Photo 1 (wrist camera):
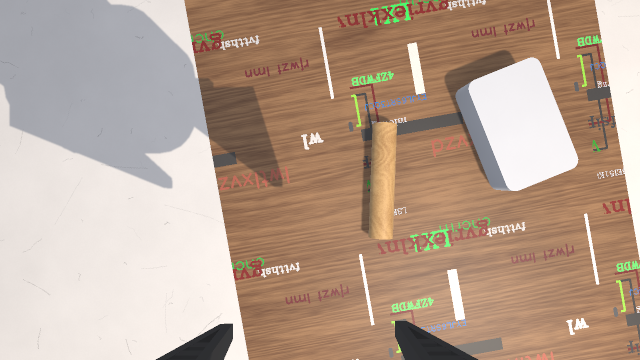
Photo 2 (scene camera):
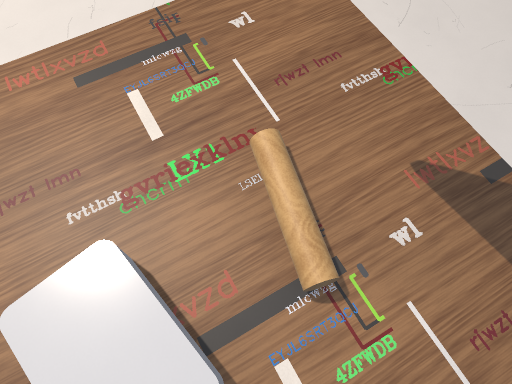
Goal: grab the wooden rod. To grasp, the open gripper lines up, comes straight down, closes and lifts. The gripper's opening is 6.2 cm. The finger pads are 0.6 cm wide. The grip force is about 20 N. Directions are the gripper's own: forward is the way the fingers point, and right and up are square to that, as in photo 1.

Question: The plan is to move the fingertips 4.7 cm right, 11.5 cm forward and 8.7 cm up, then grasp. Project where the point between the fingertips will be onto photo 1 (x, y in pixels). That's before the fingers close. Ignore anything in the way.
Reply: [381, 135]

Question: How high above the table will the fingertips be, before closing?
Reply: 0.7 cm

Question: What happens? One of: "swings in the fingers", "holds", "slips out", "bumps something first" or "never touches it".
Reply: holds

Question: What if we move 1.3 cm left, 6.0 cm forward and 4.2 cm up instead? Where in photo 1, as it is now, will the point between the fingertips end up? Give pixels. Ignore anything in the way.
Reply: [290, 208]

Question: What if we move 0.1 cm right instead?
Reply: [316, 329]

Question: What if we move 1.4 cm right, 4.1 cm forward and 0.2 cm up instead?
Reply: [342, 291]

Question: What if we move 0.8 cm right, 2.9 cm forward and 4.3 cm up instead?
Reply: [331, 210]
